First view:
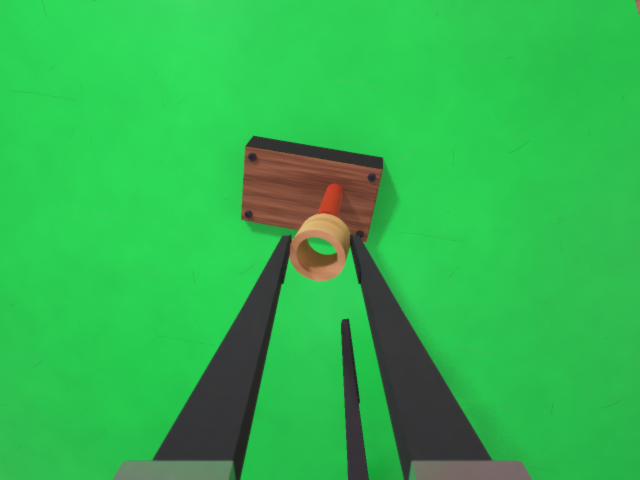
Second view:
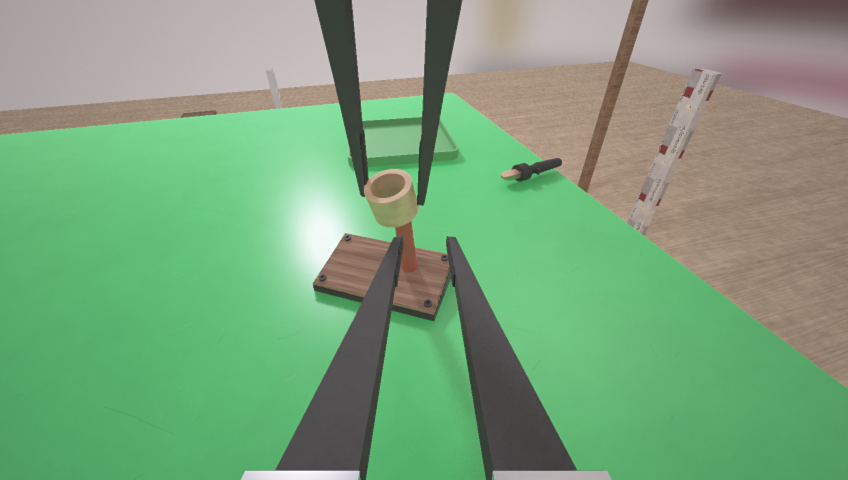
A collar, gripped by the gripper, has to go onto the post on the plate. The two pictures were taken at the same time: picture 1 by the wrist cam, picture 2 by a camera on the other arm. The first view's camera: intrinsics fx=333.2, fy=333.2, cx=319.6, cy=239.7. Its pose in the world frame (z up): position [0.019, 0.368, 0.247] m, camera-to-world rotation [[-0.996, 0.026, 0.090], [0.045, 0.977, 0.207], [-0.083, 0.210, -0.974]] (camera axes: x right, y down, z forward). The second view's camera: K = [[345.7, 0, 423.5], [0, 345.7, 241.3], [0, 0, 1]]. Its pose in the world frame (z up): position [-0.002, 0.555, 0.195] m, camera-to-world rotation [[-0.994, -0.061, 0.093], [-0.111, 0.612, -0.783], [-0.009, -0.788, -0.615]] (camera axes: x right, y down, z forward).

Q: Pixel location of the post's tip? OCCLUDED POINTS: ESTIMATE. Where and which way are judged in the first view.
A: (325, 221)
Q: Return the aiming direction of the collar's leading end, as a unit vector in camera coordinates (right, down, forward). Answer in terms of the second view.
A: [0.18, 0.62, 0.76]
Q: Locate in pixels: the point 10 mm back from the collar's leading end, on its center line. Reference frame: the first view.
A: (320, 247)
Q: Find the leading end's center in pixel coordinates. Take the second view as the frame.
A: (396, 210)
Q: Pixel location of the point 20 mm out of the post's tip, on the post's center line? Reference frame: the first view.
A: (321, 237)
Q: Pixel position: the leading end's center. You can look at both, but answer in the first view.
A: (325, 237)
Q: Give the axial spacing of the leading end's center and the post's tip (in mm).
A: 2
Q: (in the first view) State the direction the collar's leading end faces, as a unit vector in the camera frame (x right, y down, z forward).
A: [0.22, -0.44, 0.87]
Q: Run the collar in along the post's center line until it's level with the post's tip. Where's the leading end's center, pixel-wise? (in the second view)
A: (396, 212)
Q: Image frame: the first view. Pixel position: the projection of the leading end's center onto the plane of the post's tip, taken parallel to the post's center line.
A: (325, 236)
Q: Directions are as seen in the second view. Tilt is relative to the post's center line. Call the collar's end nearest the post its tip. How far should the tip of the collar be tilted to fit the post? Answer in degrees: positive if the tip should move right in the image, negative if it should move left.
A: -7°
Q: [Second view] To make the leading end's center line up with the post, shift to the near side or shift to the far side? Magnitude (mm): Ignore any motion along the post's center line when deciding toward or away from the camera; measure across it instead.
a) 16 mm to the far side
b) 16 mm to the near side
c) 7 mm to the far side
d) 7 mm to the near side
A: c
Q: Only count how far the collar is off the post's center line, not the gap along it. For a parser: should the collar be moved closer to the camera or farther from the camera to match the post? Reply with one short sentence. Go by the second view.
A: It should be moved farther from the camera.
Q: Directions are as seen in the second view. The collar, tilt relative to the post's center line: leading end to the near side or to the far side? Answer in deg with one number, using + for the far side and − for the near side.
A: 2
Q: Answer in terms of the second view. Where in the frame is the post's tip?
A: (399, 203)
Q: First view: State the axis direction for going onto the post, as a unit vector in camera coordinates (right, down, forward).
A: [0.11, -0.38, 0.92]
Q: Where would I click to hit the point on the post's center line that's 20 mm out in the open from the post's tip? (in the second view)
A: (395, 174)
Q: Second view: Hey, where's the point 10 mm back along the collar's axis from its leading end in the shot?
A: (391, 197)
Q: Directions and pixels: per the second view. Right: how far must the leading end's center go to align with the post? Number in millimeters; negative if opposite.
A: 2
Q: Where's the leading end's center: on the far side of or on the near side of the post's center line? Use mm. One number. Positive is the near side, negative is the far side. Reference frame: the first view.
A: -7
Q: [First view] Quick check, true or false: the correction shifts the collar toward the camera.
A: True
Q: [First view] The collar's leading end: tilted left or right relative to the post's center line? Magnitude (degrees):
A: 5° right
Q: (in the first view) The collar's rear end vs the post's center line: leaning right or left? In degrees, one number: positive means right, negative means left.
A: -5
